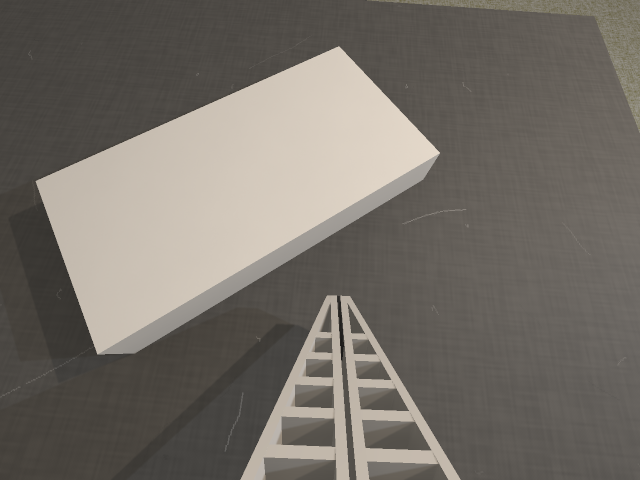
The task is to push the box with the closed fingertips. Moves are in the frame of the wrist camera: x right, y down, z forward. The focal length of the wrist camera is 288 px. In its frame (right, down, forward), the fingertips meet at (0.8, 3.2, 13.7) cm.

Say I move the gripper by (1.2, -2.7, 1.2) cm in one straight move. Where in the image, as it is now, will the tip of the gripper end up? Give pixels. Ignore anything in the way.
(358, 251)

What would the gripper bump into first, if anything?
Nothing
